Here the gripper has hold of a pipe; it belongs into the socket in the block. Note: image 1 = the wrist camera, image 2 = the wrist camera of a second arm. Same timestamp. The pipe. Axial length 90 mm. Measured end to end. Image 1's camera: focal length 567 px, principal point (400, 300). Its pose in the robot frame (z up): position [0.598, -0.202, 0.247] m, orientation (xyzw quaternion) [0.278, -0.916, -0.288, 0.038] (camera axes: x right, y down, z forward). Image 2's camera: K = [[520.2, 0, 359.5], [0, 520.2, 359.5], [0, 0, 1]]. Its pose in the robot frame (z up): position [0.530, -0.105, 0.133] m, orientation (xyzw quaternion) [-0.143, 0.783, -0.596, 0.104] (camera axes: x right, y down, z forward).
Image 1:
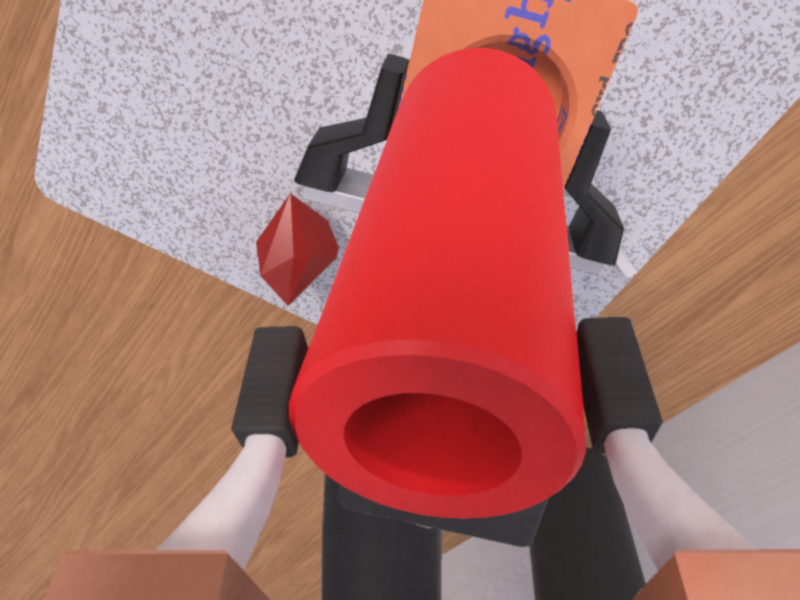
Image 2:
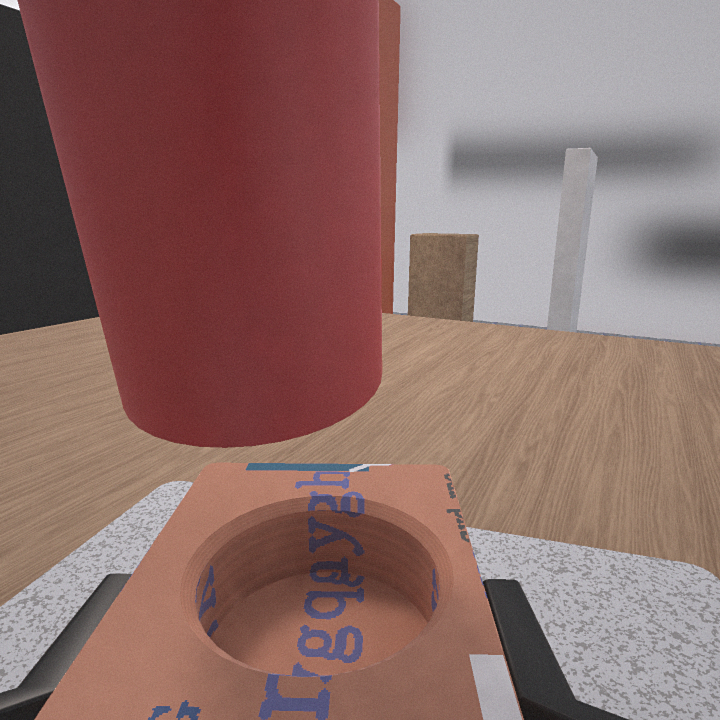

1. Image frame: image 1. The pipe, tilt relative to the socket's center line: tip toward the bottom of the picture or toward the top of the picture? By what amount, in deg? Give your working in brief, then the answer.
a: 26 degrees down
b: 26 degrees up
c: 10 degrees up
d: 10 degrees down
Tip at (475, 129)
50 mm back along its center line: (457, 257)
If it were straight, that would be at (478, 217)
The difference has a component of 43.2 px toward the bottom of the picture
At about 5.2 px/mm, that's 43.2 / 5.2 = 8.3 mm
Its tail end leans asin(8.3 / 50) = 10° that way, so its tip points toward the top of the picture
Answer: c
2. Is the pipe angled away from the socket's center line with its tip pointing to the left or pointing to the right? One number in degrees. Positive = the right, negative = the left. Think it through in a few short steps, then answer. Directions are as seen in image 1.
Tip at (475, 129)
50 mm back along its center line: (457, 257)
If it were straight, that would be at (478, 217)
The difference has a component of 17.7 px to the left
At about 5.82 px/mm, that's 17.7 / 5.82 = 3.0 mm
Its tail end leans asin(3.0 / 50) = 3° that way, so its tip points to the right
Answer: +3
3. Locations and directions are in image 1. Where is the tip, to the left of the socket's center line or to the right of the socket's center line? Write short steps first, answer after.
Tip at (475, 129), socket at (501, 114)
Gap along the axis ≈ 31.2 mm
Pushed straight in, it lands at (474, 97)
Its miss has a component of 28.4 px to the left
Scale that way ≈ 3.49 px/mm
Offset = 28.4 / 3.49 = 8.1 mm
Answer: left
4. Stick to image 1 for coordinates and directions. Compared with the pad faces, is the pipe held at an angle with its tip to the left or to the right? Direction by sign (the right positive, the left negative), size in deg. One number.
+8
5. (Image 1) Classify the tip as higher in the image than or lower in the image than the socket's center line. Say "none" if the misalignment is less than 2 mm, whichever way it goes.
higher
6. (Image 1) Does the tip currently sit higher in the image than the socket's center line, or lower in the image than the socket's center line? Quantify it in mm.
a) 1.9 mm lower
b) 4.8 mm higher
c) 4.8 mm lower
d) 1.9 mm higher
b
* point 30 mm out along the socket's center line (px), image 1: (507, 148)
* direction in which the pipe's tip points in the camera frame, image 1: [0.16, -0.67, 0.72]
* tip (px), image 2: (257, 374)
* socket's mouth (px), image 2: (319, 564)
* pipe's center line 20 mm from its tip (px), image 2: (240, 242)
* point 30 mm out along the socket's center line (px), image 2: (314, 388)
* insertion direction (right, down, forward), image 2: [0.00, 0.96, 0.27]
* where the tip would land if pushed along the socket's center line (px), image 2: (267, 552)
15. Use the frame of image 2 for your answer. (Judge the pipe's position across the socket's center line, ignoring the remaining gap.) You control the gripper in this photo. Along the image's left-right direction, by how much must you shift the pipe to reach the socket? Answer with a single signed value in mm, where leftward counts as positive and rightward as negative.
-8.4 mm
